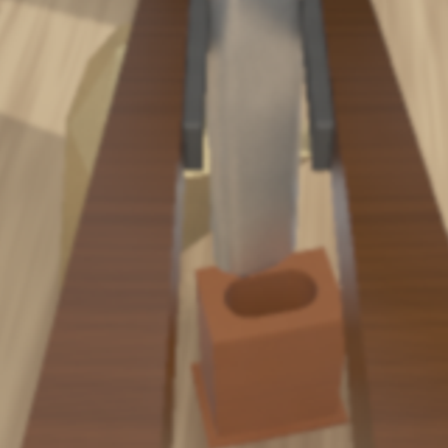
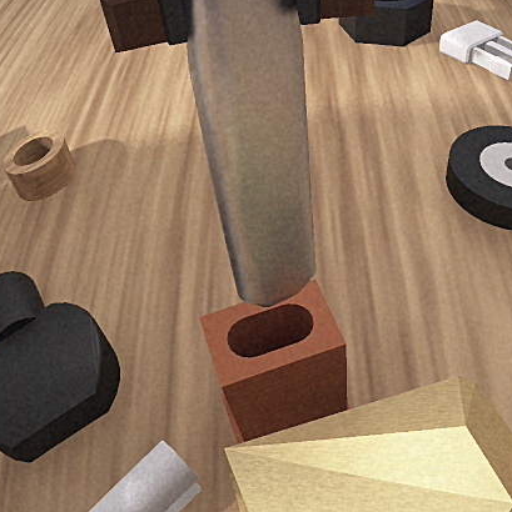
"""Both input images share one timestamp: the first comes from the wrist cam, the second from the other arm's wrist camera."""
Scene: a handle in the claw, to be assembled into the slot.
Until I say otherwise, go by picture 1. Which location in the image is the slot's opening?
(270, 293)
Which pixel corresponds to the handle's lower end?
(255, 262)
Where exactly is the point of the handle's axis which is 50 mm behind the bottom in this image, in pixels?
(254, 59)
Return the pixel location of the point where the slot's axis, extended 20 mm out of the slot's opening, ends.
(272, 224)
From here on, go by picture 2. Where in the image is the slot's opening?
(270, 329)
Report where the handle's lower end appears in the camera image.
(279, 292)
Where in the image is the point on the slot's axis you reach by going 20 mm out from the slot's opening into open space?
(257, 265)
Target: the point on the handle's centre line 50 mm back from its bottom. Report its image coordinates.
(245, 44)
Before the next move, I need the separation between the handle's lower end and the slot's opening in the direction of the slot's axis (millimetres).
10.5 mm
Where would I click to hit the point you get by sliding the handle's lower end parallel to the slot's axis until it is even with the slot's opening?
(284, 324)
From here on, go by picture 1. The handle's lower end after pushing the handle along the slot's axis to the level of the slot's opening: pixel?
(255, 297)
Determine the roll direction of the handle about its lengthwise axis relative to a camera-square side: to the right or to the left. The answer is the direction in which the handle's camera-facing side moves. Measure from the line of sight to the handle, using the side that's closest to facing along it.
right
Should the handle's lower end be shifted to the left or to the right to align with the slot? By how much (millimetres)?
right, 2.9 mm
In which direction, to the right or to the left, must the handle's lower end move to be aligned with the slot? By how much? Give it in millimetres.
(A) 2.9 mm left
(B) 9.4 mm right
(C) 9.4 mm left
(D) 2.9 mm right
D
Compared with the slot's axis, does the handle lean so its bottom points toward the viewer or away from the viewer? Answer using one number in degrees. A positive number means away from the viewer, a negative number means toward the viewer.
2
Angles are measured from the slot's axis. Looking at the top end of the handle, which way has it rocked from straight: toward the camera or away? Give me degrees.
Toward the camera, 2°
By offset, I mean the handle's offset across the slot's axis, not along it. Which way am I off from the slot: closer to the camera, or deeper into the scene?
Closer to the camera.
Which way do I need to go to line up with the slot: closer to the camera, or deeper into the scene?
Deeper into the scene.
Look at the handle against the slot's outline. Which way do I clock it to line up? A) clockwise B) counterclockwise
A
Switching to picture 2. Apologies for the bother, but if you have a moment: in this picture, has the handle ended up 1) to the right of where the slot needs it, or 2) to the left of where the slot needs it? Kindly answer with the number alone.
1
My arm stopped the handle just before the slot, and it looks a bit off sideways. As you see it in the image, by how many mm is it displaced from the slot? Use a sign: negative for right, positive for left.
-3.0 mm
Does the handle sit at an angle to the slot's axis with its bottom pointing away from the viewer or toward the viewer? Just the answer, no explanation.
toward
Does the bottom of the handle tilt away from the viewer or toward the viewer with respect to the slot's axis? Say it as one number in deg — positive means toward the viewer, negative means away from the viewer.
2
